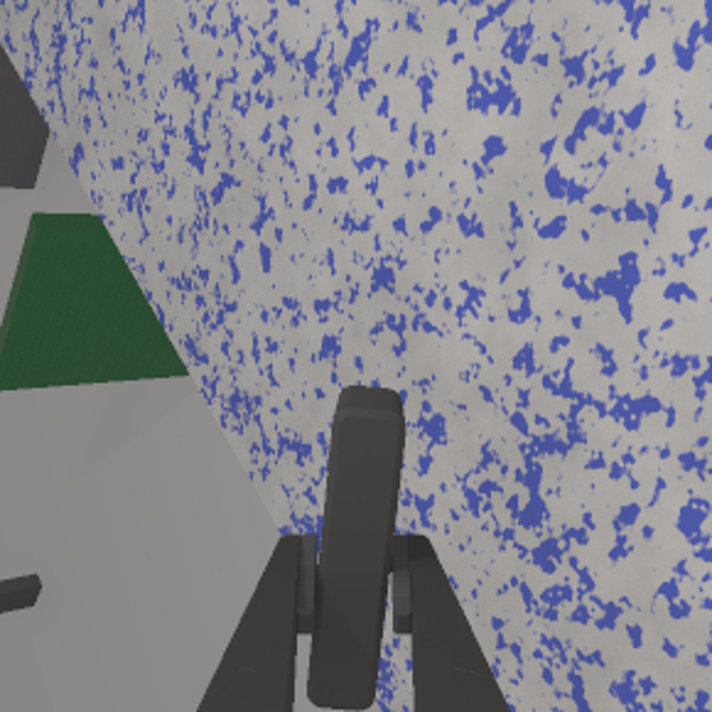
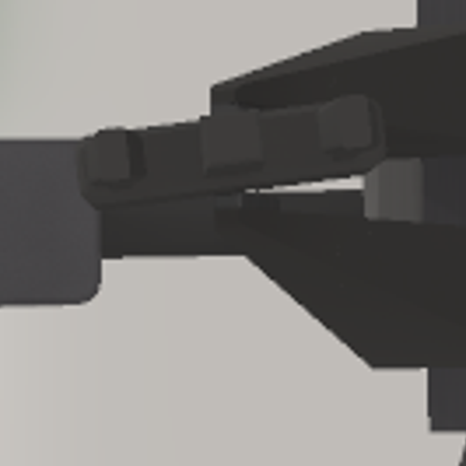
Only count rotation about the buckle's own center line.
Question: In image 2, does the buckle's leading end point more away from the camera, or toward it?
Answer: Toward
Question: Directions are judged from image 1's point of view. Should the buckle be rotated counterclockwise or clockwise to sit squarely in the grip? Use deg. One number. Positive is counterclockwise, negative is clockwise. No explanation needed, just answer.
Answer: 5.6
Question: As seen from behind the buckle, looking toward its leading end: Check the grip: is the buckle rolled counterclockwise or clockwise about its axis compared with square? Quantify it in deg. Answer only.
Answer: 5.6° clockwise
